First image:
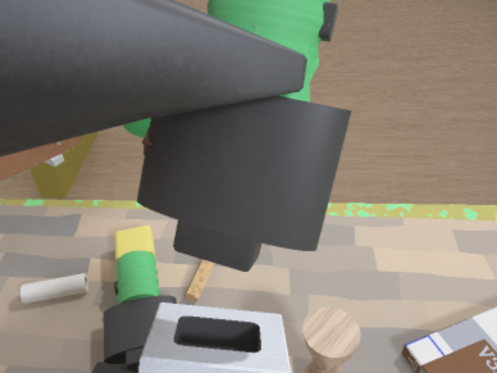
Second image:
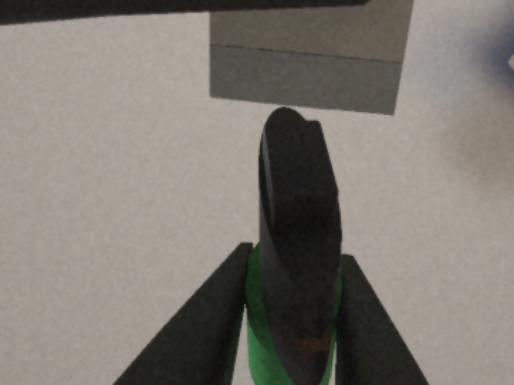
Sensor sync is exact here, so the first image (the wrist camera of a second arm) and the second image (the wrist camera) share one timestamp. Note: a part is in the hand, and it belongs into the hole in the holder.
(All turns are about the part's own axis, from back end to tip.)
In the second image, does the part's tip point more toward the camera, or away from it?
Toward
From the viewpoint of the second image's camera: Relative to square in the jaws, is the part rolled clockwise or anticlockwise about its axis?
Anticlockwise
